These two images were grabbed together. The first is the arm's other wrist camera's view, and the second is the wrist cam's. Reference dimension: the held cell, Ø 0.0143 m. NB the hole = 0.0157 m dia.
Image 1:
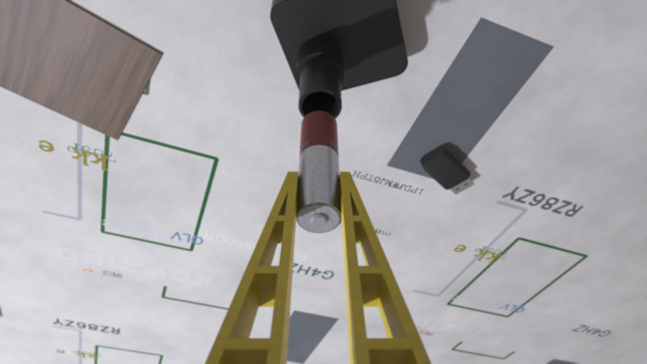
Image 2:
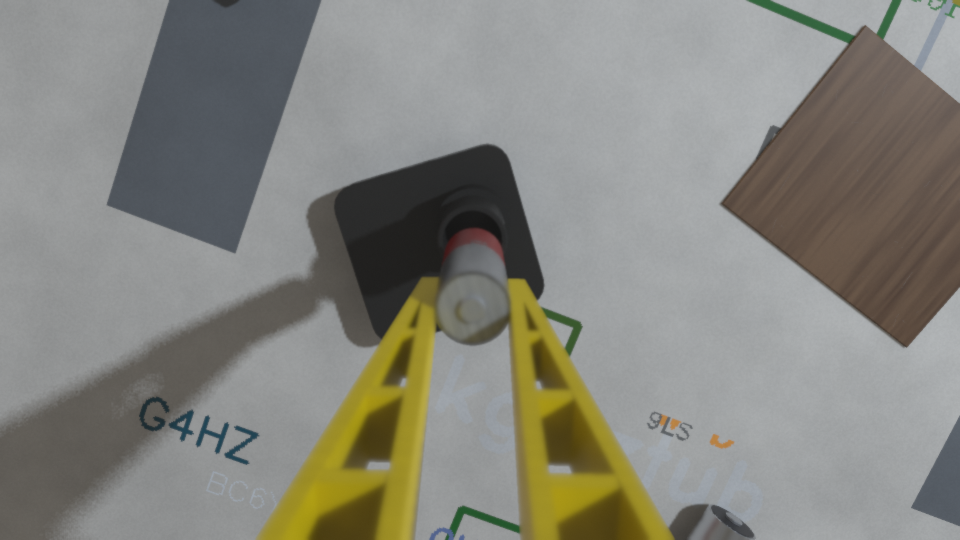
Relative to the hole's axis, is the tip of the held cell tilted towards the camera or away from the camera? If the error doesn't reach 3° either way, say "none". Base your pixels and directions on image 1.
none
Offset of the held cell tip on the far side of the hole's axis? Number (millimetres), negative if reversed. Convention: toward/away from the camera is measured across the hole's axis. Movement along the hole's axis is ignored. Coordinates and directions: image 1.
-2
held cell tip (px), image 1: (319, 125)
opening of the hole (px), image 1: (320, 107)
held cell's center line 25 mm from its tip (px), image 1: (319, 166)
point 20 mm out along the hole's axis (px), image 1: (320, 136)
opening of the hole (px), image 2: (472, 240)
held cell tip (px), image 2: (473, 256)
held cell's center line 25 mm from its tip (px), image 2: (473, 279)
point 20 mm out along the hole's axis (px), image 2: (472, 252)
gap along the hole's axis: 15 mm
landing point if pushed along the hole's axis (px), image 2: (473, 246)
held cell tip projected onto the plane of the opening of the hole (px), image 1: (319, 103)
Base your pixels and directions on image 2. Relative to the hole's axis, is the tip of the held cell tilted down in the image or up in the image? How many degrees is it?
1° up
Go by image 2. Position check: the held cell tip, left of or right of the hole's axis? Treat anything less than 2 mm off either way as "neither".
neither
